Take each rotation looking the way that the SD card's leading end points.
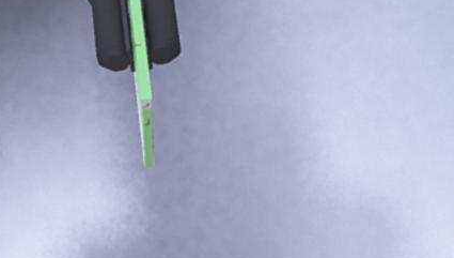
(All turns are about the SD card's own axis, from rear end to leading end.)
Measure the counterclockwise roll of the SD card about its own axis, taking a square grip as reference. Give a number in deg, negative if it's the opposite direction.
6
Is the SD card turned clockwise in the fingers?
No
